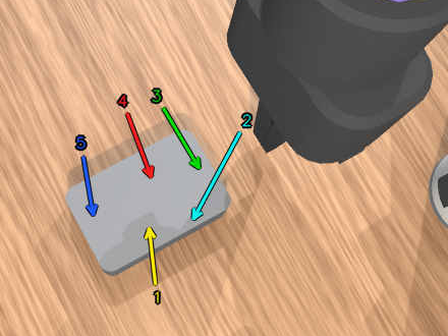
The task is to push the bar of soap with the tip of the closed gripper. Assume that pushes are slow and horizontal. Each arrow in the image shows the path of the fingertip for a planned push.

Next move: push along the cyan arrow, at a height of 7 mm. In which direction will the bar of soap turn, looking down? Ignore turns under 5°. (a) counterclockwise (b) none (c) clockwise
c
